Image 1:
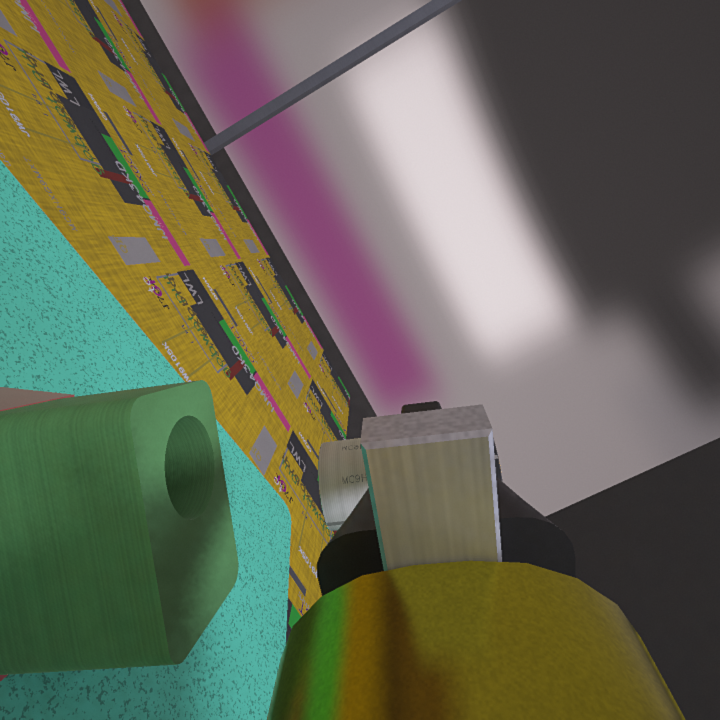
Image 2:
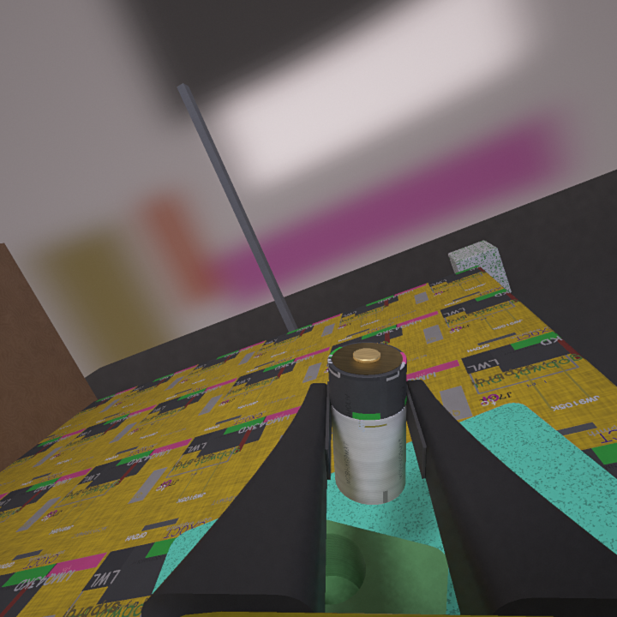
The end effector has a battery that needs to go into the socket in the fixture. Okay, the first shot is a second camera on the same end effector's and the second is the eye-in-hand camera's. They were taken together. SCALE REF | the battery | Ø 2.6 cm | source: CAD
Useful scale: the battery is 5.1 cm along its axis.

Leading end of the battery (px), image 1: [326, 485]
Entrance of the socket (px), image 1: [192, 466]
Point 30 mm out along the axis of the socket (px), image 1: [295, 455]
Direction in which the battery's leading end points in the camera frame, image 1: [-0.99, 0.14, 0.09]
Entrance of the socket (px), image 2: [328, 566]
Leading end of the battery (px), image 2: [369, 478]
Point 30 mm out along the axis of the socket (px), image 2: [323, 507]
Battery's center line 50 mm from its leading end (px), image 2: [366, 357]
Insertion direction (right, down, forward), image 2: [0.08, 0.93, 0.35]
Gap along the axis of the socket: 3.4 cm
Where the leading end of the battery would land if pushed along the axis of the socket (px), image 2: [371, 544]
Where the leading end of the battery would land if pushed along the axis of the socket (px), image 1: [219, 496]
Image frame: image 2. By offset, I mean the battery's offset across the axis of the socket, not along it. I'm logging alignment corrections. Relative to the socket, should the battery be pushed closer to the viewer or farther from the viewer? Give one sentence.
It should be pushed closer to the viewer.
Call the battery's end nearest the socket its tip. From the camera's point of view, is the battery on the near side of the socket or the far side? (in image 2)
The far side.
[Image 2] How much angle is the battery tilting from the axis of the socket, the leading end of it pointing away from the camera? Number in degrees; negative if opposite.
-1.4
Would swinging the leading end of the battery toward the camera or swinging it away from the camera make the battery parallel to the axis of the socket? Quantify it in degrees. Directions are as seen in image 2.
Away, 1.4°
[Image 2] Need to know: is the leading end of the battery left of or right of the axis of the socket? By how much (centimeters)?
Right, 1.7 cm
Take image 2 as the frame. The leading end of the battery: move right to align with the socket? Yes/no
No
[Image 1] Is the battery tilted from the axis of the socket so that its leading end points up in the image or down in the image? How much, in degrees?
Down, 0.7°
